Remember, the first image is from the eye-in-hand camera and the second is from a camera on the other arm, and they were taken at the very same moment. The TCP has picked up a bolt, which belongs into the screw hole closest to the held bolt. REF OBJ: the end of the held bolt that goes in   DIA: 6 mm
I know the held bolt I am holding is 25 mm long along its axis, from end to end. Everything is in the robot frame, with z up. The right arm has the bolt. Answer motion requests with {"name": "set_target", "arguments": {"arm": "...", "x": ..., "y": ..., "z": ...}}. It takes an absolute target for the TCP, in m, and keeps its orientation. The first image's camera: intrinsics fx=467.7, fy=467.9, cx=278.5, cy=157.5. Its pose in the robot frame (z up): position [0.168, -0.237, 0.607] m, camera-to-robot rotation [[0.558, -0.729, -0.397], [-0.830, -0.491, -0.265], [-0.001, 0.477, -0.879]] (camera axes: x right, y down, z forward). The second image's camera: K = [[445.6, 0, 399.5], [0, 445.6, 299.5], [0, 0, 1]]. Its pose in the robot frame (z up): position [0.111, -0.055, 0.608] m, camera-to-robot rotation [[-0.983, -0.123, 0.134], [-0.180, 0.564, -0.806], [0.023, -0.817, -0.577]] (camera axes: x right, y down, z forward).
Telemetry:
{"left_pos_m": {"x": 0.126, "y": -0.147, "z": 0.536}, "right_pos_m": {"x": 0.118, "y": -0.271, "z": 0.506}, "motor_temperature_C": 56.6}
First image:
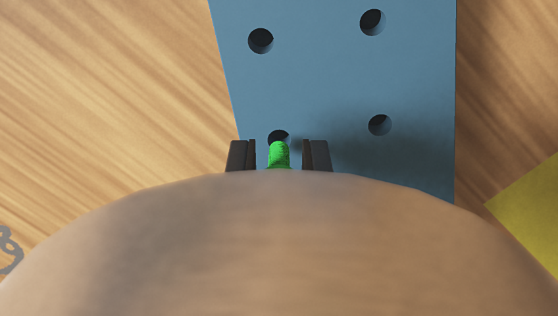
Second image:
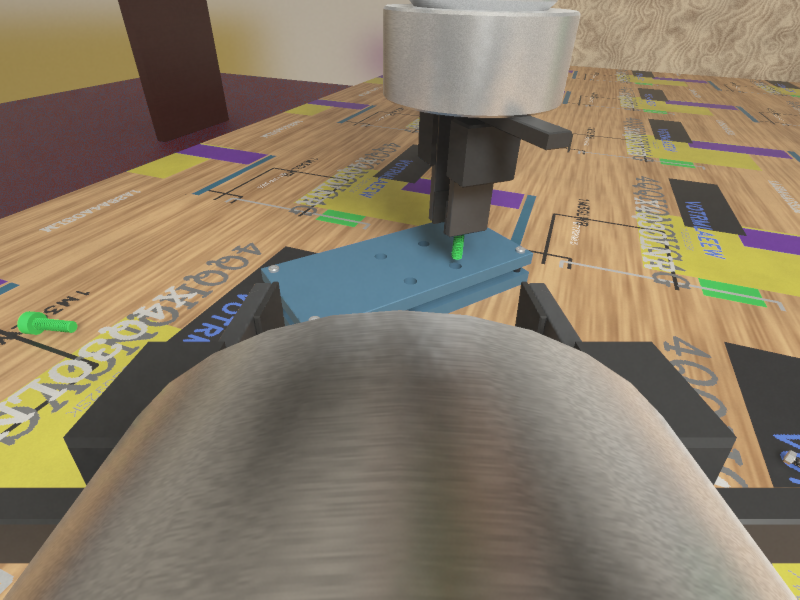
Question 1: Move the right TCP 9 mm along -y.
{"name": "set_target", "arguments": {"arm": "right", "x": 0.118, "y": -0.280, "z": 0.506}}
